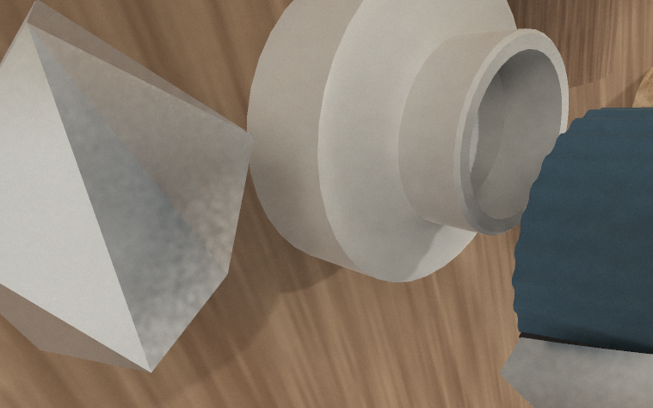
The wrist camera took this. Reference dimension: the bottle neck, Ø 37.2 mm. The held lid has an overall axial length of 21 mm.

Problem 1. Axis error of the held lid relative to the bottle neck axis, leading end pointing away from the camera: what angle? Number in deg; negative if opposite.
0
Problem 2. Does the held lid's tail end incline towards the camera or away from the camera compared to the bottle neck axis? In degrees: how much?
0 deg
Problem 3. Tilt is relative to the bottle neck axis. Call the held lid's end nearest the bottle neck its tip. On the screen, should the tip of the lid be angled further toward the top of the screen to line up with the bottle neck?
Yes
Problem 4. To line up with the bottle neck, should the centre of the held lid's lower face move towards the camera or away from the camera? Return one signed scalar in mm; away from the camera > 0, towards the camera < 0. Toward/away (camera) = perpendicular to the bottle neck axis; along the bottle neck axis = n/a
-3
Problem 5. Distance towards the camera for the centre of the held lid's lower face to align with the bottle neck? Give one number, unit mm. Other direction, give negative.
3
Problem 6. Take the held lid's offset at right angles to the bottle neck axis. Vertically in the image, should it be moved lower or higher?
Higher
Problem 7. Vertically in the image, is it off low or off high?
Low
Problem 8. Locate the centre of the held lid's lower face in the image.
(580, 237)
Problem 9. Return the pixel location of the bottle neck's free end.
(518, 137)
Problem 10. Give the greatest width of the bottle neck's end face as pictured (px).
203 px
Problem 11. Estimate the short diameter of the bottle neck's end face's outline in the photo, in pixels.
100 px
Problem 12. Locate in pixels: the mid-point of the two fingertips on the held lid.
(596, 243)
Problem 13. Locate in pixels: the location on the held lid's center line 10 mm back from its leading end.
(646, 248)
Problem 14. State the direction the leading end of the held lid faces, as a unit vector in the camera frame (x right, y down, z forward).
[-0.59, -0.21, 0.78]
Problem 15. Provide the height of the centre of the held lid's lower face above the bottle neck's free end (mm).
14 mm
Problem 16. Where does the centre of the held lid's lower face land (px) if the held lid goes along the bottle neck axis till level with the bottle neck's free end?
(505, 221)
